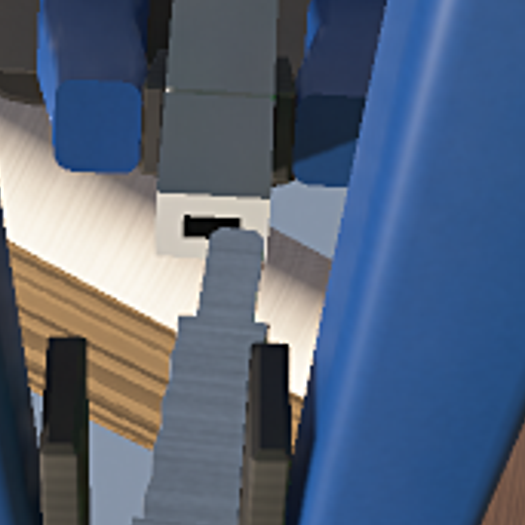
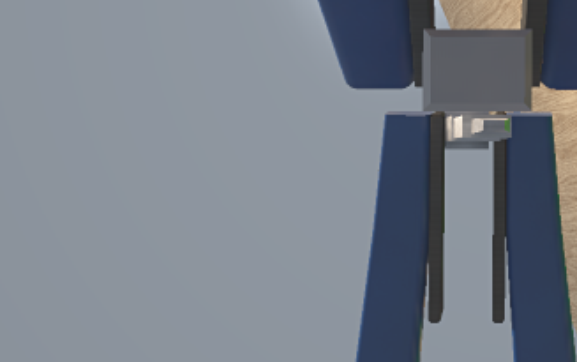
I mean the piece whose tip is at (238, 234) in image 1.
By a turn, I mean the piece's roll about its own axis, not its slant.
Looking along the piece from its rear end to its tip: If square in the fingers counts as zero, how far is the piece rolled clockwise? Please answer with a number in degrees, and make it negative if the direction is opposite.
0
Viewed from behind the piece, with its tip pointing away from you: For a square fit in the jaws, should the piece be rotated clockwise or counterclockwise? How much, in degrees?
0°
